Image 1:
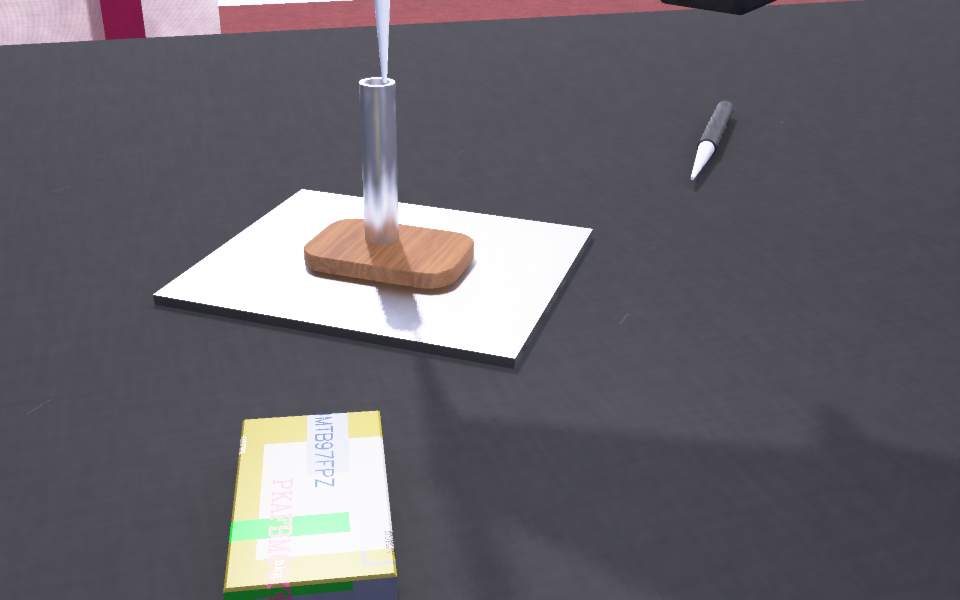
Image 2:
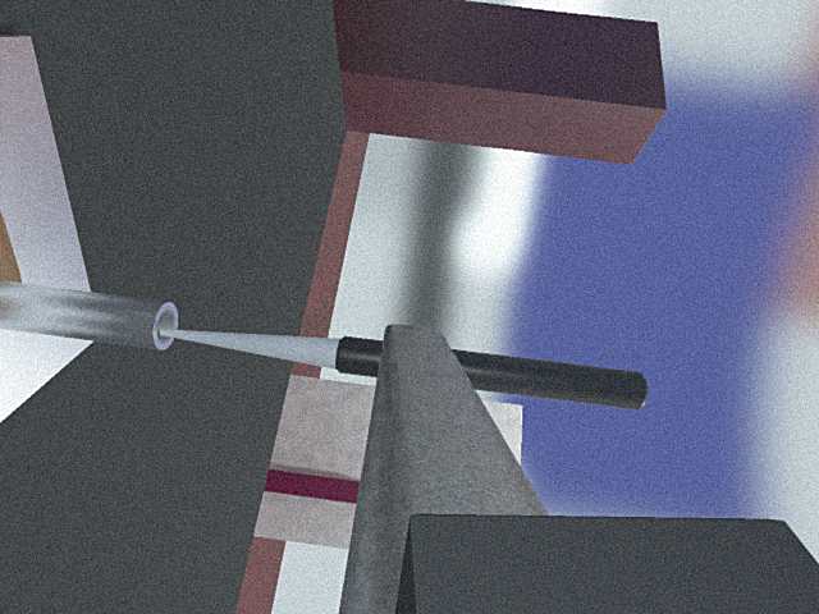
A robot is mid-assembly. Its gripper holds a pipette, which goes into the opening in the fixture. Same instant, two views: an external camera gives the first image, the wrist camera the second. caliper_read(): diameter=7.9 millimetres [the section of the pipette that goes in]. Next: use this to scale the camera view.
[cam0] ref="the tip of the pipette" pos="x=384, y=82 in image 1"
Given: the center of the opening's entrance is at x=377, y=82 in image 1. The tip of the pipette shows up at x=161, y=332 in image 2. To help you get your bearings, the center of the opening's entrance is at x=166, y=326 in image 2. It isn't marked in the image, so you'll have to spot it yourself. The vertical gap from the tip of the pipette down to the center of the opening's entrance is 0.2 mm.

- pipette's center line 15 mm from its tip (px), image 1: x=383, y=38
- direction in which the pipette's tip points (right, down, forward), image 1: [-0.01, 0.89, 0.46]
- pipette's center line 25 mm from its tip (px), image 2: x=256, y=343
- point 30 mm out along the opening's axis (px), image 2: x=278, y=340
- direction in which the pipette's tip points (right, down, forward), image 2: [-0.99, -0.12, 0.03]
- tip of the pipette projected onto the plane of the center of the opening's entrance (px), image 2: x=160, y=332
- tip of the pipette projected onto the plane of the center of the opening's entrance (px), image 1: x=384, y=82
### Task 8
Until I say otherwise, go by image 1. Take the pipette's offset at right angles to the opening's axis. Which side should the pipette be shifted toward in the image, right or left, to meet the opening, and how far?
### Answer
Left, 3 mm
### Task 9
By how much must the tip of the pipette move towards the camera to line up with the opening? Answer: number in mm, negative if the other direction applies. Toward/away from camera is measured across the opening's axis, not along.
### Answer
-1
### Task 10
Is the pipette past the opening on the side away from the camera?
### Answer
No
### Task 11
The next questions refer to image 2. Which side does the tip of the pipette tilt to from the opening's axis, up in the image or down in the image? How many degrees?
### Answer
0.4° down
